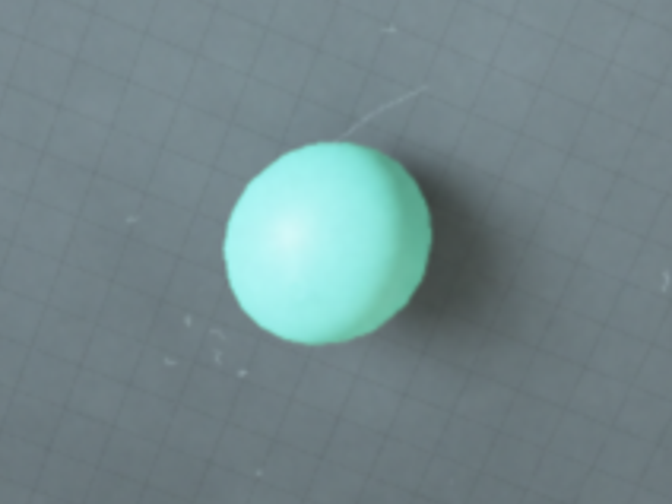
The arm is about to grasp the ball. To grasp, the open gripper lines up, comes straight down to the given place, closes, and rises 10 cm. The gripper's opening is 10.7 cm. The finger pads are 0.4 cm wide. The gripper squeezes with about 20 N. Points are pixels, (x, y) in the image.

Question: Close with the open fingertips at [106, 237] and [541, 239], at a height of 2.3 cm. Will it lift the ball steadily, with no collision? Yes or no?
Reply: Yes
